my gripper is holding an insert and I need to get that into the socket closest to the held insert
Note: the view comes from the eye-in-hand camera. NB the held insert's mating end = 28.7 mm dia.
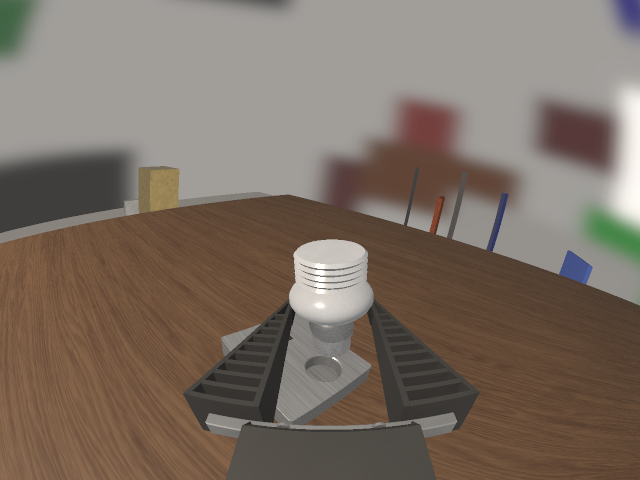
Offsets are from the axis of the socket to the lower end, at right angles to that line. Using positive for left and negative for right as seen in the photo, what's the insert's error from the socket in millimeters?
-2 mm
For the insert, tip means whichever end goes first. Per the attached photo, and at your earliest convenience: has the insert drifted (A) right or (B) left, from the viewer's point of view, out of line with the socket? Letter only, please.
A
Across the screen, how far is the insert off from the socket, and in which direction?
2 mm to the right
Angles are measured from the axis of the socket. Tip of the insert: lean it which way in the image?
Left
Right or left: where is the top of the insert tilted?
left
